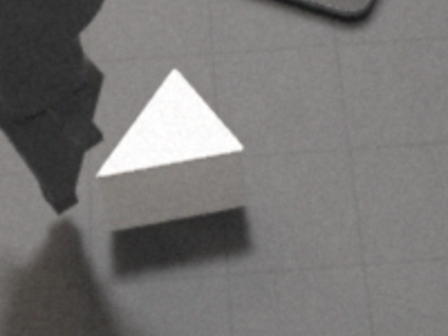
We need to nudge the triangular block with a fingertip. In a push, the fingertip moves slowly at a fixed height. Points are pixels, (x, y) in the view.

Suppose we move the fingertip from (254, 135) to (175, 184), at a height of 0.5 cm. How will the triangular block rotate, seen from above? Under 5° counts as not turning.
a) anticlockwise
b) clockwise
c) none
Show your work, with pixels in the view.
In the view, it goes mostly left.
The center of mass is at (176, 160). Projected to the push's height, it's at (178, 182).
The push's line passes through the center of mass.
Pushing left, through the center of mass, slides it with almost no turn.
Answer: c
